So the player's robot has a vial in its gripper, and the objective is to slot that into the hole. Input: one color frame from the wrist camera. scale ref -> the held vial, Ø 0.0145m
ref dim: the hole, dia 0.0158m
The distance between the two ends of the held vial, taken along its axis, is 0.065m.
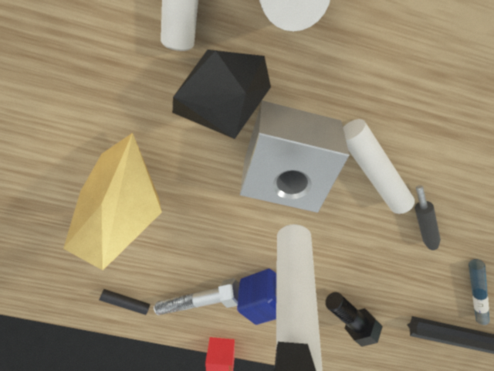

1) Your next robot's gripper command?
It's lined up and straight, so push it straight in.

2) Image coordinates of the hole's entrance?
(292, 185)

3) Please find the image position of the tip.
(293, 234)

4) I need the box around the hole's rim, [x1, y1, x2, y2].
[276, 172, 308, 196]

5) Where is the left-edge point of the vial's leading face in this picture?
(278, 234)

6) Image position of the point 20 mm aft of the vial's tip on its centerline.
(295, 273)

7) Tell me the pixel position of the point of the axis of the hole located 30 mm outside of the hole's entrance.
(293, 230)

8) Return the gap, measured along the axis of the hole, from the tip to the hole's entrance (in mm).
32.3 mm

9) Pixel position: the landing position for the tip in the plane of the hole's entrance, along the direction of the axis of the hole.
(292, 185)
